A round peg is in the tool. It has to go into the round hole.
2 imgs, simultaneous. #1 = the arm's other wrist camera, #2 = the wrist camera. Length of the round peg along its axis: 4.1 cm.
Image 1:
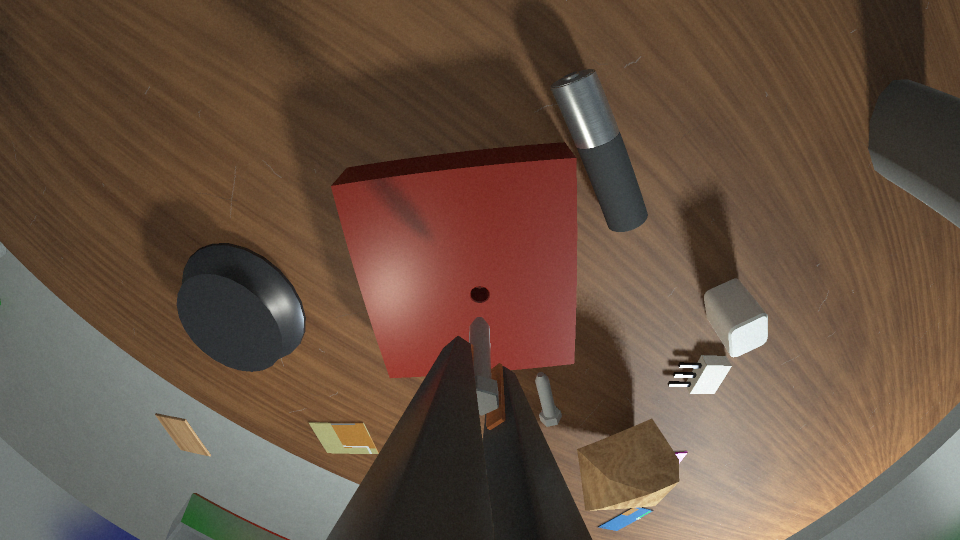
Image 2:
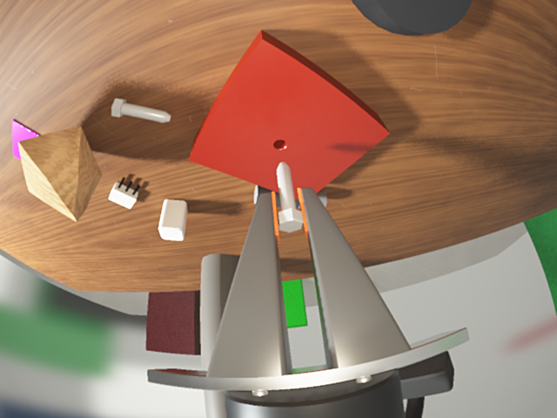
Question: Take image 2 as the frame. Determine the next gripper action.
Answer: It's lined up and straight, so guide it straight in.

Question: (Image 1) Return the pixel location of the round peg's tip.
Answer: [479, 320]

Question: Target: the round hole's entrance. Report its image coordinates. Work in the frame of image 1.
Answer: [479, 294]

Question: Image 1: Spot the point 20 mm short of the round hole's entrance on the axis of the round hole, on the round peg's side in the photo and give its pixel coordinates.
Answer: [479, 324]

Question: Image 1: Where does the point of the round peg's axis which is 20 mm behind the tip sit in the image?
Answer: [479, 356]

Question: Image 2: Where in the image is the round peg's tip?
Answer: [282, 164]

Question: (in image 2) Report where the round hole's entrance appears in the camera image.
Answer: [280, 144]

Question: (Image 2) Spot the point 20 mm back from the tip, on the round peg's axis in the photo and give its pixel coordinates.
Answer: [286, 191]

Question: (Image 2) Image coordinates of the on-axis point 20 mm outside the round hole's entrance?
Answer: [283, 167]

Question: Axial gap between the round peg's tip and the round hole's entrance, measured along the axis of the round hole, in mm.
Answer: 17.6 mm

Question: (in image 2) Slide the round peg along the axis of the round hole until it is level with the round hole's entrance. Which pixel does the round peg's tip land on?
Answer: [280, 144]

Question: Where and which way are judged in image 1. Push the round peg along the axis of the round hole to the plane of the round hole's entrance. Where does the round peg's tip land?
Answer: [479, 294]

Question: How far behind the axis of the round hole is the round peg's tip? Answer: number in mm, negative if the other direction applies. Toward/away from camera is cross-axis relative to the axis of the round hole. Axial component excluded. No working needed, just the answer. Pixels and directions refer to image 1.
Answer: -0.1

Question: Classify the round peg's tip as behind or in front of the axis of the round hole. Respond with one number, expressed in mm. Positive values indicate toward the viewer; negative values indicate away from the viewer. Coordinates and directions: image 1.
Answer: 0.1
